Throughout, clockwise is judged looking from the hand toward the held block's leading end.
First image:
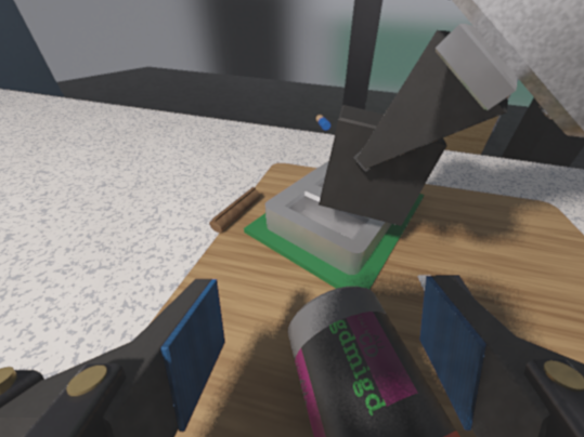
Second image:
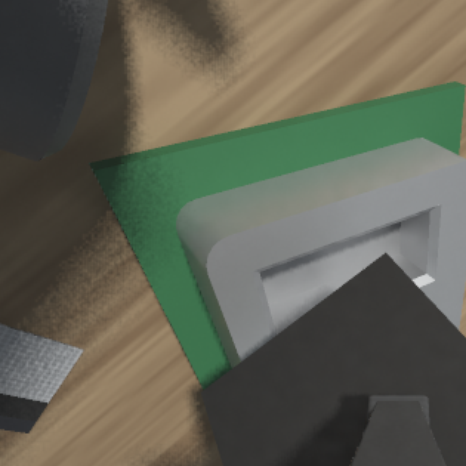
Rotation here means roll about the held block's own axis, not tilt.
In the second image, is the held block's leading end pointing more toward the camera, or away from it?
away
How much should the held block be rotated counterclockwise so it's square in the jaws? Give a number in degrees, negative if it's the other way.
-24.8
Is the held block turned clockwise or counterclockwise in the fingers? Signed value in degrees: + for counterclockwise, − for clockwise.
24.8
